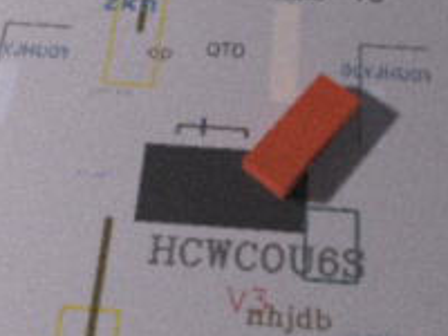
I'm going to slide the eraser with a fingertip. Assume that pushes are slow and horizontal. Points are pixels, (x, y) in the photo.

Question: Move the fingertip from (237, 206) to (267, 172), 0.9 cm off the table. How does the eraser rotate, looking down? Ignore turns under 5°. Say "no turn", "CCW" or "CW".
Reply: no turn
